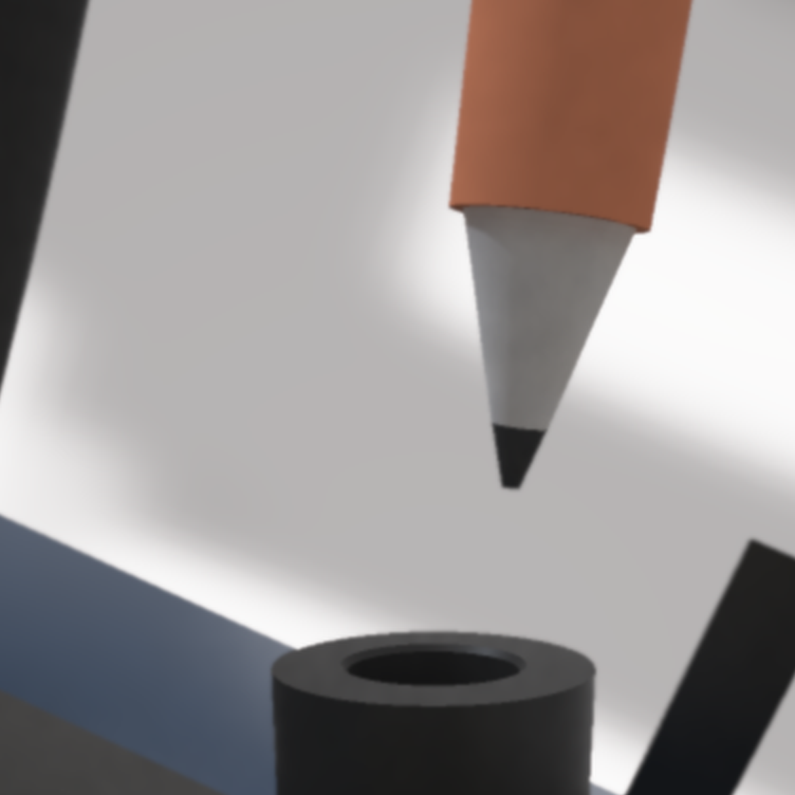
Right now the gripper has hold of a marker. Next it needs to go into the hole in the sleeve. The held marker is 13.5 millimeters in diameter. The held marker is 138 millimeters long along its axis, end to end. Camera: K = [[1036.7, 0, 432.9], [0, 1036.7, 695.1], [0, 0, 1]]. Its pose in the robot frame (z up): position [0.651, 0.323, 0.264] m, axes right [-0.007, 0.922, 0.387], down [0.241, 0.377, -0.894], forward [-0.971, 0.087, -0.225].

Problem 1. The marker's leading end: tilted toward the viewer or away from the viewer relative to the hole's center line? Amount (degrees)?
away, 5 degrees
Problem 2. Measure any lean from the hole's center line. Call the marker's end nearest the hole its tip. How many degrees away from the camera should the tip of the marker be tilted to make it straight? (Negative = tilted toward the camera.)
-5°
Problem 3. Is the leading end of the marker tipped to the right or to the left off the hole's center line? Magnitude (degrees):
left, 7 degrees
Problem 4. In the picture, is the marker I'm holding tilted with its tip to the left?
Yes
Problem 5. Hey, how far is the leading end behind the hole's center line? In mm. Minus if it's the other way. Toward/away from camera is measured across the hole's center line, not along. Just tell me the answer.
-9.4
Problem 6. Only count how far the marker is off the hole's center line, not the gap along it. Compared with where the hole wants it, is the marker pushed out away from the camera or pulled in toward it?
Pulled in
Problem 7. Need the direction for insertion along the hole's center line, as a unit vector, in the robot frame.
[-0.02, 0.39, -0.92]
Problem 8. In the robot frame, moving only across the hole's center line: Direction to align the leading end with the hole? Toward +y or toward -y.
-y
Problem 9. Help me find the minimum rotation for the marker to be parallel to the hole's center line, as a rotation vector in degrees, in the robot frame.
[7, -5, -2]
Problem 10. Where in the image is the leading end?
(510, 487)
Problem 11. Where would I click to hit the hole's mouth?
(433, 663)
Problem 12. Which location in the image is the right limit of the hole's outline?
(519, 663)
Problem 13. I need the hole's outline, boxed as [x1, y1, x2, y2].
[347, 645, 519, 684]
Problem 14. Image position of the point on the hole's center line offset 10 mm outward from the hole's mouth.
(433, 544)
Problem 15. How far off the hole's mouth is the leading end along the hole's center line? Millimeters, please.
15.2 mm
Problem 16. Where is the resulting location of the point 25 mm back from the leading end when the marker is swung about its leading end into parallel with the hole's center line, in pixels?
(517, 101)
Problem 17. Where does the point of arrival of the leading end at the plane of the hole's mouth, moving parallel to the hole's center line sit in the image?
(506, 691)
